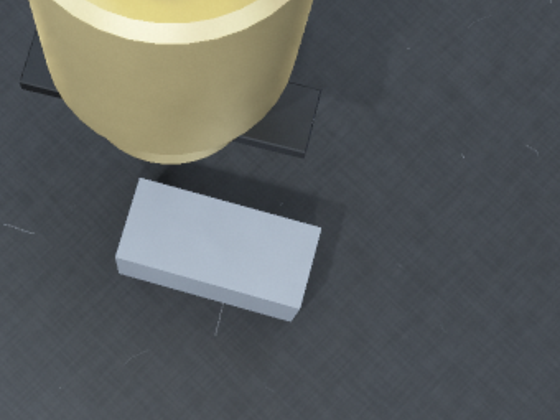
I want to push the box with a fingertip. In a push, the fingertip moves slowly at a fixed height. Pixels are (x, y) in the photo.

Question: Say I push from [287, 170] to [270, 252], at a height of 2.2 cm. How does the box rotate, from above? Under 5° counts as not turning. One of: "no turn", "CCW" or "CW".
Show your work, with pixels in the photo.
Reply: In the photo, it goes mostly down.
The center of mass is at [216, 251]. Projected to the push's height, it's at [218, 245].
The push's line passes right of the center of mass.
Pushing down, right of the center of mass, turns it clockwise.
Answer: CW
